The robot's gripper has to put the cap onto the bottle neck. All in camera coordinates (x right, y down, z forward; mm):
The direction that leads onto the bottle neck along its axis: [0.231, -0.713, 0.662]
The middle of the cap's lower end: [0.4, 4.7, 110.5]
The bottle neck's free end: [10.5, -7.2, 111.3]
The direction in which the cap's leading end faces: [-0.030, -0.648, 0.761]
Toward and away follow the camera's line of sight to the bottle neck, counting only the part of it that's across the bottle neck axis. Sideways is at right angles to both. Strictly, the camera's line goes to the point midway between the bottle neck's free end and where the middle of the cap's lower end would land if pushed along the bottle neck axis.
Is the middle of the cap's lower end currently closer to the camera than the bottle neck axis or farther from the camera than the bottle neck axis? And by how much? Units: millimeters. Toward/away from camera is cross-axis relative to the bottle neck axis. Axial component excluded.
farther, 8.6 mm
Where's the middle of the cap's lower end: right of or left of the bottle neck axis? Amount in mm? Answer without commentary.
left, 6.5 mm
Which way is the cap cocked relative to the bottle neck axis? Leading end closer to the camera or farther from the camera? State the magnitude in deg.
farther, 9 degrees
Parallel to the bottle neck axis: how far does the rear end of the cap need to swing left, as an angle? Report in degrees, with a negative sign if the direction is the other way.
+14
